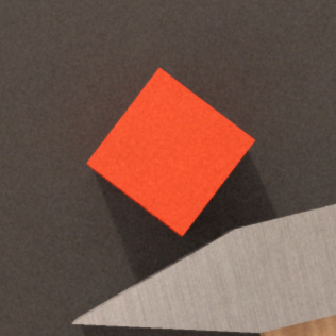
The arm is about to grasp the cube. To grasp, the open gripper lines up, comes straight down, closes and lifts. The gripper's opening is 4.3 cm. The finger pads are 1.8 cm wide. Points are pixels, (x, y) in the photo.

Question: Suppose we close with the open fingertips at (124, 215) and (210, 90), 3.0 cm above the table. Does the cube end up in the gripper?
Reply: Yes
